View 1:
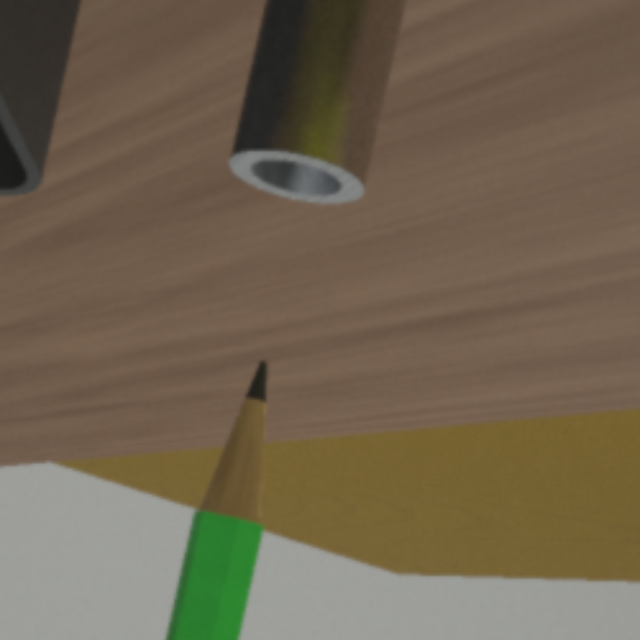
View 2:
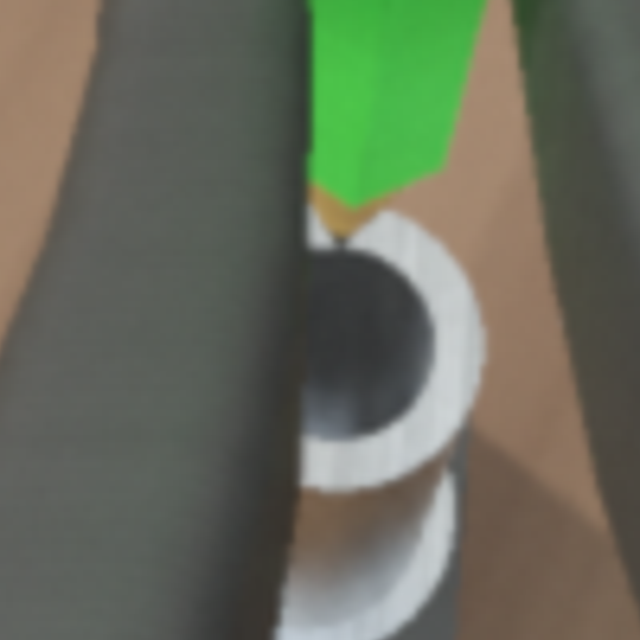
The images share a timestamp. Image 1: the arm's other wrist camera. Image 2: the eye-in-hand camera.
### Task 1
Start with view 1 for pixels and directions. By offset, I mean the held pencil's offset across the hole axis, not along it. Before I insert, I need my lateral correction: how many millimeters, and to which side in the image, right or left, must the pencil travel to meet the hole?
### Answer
1 mm, left
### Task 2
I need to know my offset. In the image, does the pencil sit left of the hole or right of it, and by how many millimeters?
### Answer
Right of it, 1 mm
